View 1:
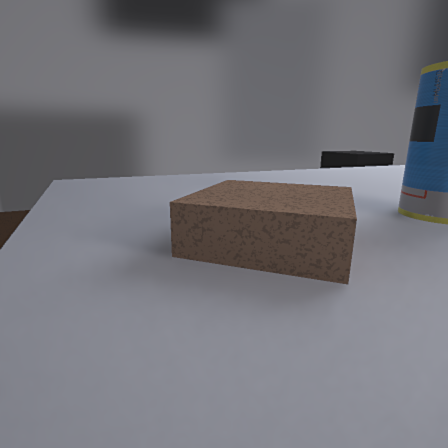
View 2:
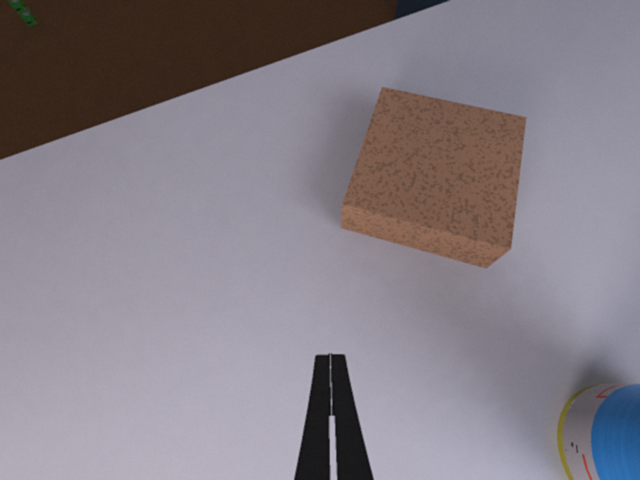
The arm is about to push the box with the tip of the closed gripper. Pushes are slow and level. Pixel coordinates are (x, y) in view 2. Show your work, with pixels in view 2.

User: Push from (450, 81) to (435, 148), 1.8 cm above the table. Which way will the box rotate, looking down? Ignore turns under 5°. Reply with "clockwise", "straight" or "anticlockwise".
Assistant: Center of mass: (431, 173)
Looking along the push, its line passes 0.2 cm right of the center of mass.
That leaves almost no lever to turn it.
Answer: straight
